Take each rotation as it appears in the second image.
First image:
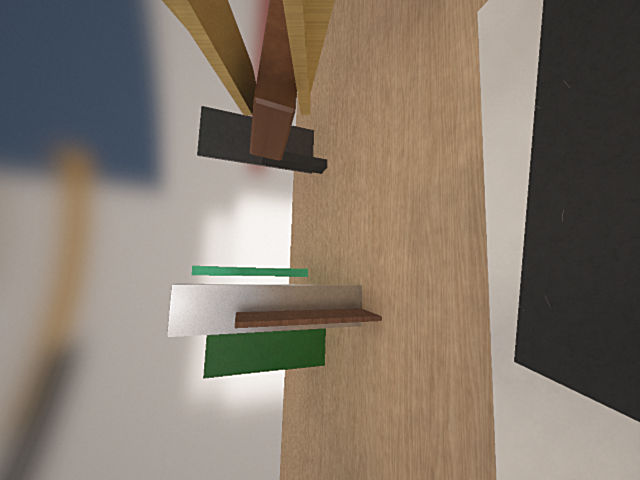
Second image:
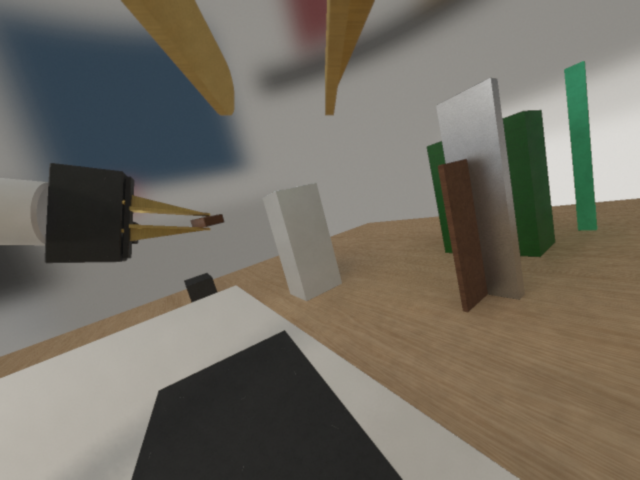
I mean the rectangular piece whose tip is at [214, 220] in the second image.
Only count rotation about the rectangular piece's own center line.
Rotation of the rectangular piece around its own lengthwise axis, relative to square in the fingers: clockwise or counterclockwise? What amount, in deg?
counterclockwise, 19 degrees

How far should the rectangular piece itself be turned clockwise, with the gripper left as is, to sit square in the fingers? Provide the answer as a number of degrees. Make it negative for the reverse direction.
19
